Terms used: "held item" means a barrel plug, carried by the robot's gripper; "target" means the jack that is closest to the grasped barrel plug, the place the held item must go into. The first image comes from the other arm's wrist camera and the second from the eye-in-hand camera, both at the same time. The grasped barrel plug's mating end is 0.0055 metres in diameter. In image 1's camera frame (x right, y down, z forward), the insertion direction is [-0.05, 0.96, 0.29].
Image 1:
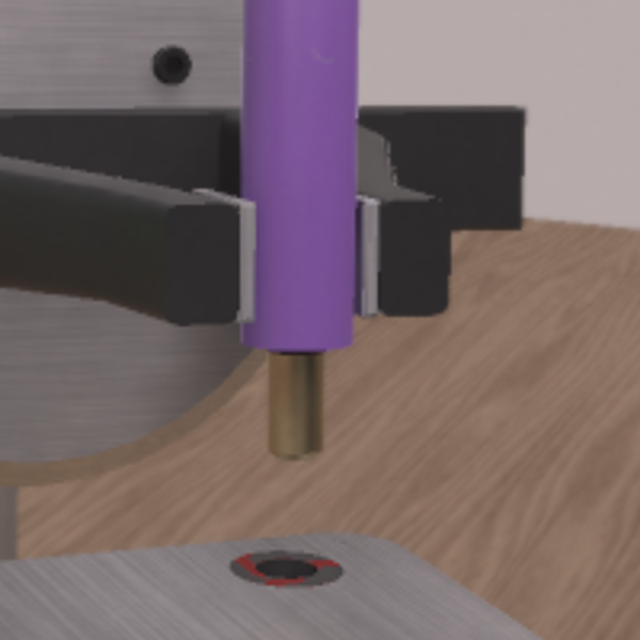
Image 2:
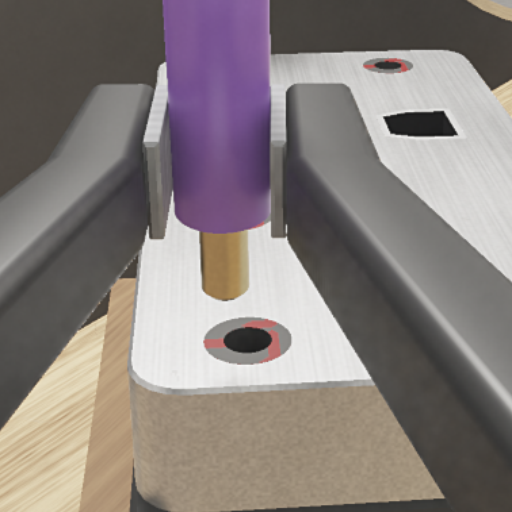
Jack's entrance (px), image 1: [286, 569]
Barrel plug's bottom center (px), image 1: [295, 456]
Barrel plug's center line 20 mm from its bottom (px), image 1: [298, 246]
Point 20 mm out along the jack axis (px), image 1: [296, 362]
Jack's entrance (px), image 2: [247, 340]
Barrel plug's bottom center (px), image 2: [225, 291]
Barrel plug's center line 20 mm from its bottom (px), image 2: [220, 135]
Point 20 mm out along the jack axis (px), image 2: [244, 190]
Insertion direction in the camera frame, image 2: [0.01, 0.93, 0.36]
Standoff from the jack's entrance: 9.5 mm
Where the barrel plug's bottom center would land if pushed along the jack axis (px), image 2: [227, 362]
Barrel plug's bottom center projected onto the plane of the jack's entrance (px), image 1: [290, 552]
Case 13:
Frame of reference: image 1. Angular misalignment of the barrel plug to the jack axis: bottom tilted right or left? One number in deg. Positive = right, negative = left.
2
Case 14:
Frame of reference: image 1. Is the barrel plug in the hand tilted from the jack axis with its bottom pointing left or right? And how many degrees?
2° right
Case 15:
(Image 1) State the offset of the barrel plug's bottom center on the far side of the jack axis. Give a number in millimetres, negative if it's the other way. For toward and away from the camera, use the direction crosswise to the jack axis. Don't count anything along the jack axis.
5.3
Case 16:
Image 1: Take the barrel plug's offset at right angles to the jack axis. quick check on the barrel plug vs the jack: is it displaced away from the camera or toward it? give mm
away from the camera, 5.3 mm
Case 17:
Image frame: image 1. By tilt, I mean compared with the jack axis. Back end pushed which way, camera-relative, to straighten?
Toward the camera.
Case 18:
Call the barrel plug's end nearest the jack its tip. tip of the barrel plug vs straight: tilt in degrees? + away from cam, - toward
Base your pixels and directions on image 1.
-5°
